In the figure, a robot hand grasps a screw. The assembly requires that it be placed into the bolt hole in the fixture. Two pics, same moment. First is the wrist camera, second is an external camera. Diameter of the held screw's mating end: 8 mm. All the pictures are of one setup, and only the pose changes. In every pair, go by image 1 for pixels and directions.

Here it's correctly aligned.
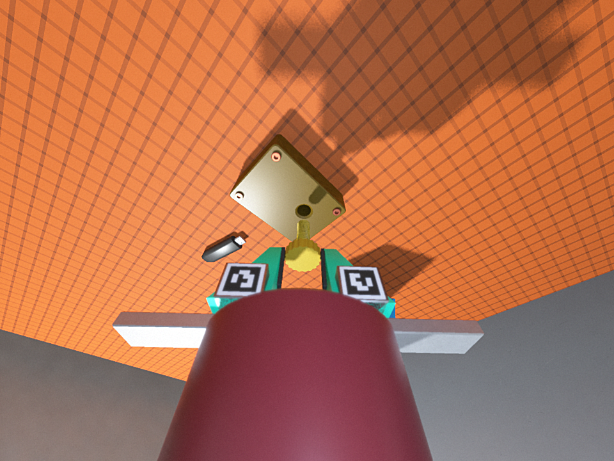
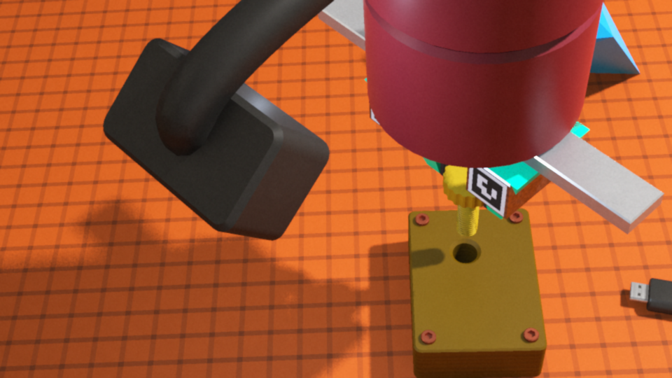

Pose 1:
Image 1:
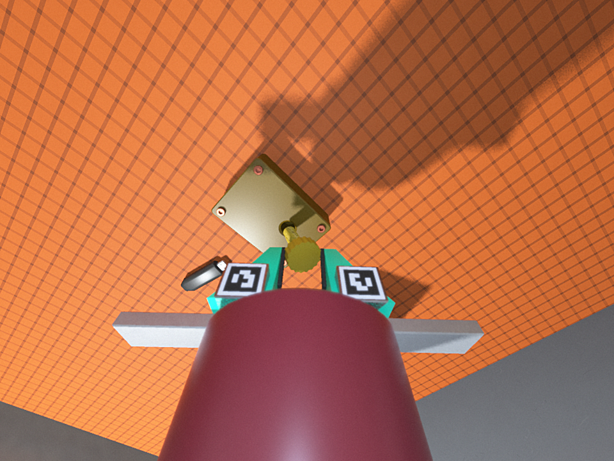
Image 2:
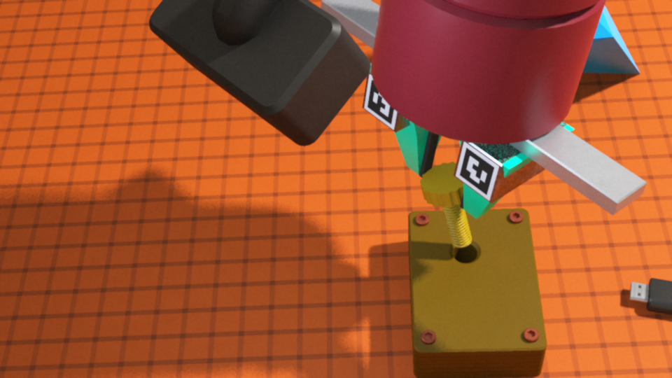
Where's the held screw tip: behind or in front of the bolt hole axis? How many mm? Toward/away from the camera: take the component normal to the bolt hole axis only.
In front, 1 mm

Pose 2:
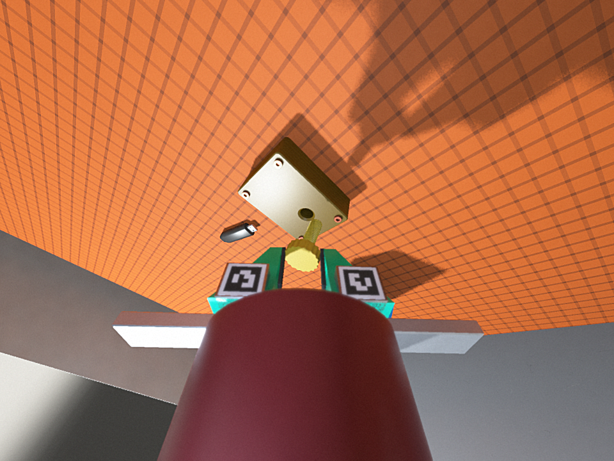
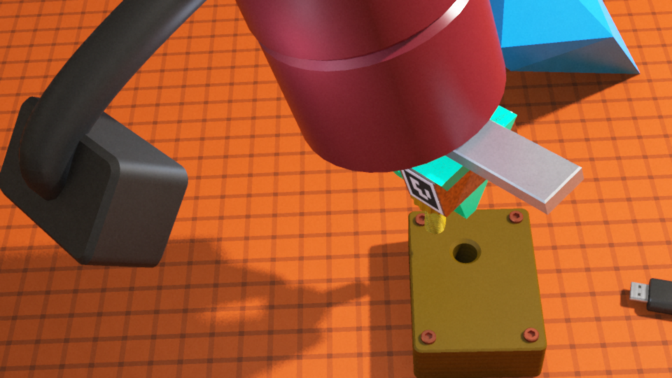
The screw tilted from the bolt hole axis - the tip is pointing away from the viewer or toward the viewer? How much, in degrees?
Away, 4.1 deg
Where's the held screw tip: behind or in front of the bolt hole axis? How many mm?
In front, 9 mm

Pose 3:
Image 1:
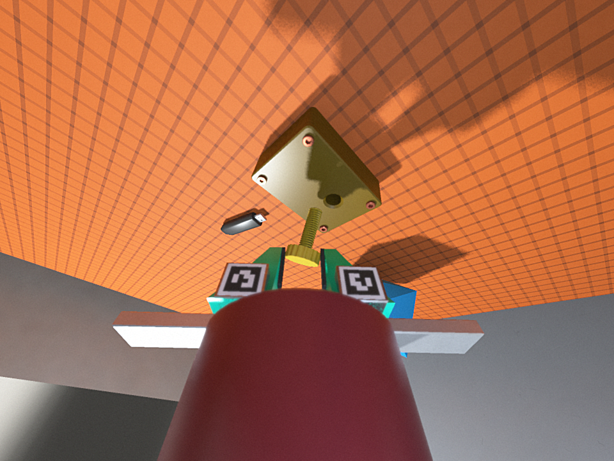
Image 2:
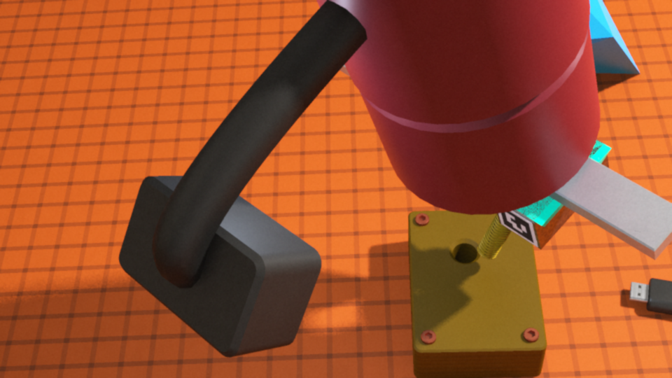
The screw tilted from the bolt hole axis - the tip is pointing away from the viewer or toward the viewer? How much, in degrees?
Toward, 19.5 deg
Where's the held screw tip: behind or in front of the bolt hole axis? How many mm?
0 mm

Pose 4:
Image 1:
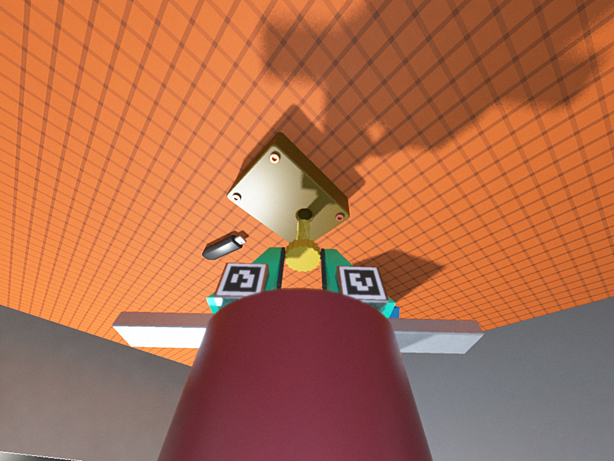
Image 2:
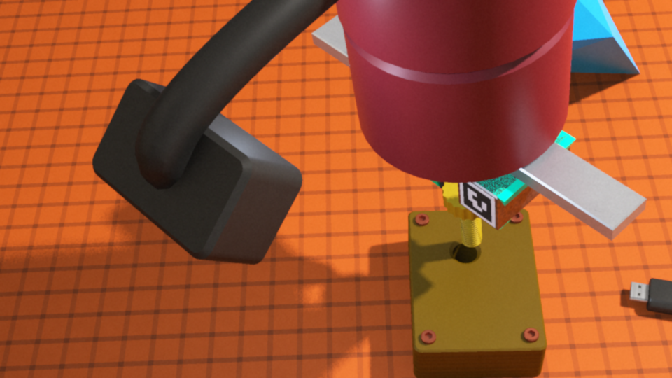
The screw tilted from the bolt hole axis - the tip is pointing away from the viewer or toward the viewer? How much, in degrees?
Away, 3.2 deg
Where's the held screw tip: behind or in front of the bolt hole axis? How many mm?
Behind, 3 mm

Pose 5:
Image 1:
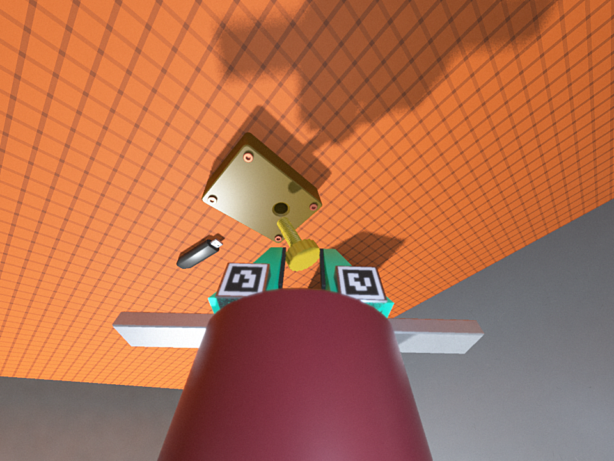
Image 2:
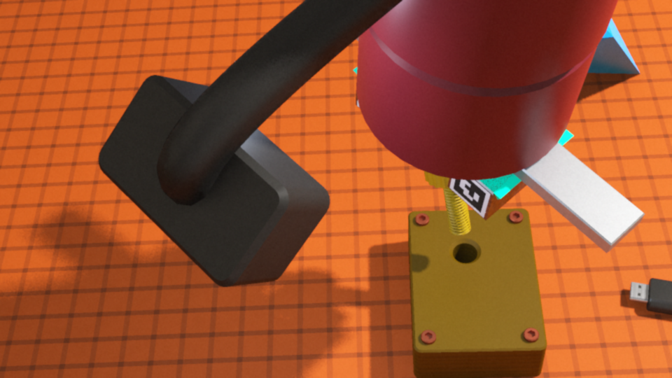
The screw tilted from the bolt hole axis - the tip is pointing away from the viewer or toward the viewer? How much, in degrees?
Toward, 7.4 deg
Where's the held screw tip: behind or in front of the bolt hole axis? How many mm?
In front, 4 mm
